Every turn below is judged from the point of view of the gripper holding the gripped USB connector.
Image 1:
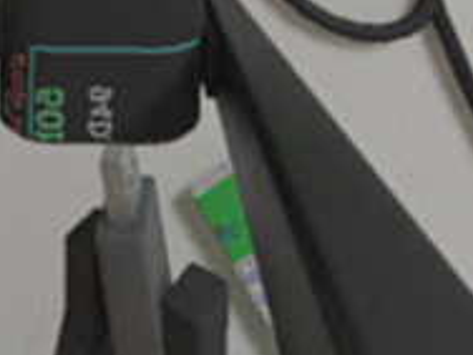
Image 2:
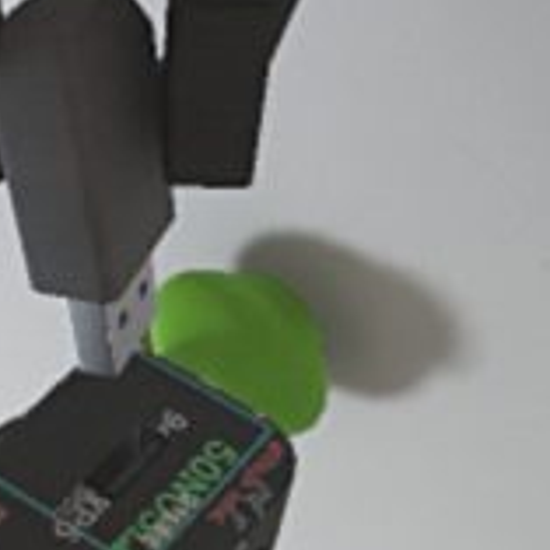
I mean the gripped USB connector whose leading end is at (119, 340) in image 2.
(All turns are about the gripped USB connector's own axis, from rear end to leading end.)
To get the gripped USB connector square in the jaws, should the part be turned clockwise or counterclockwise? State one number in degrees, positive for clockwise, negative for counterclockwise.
-25
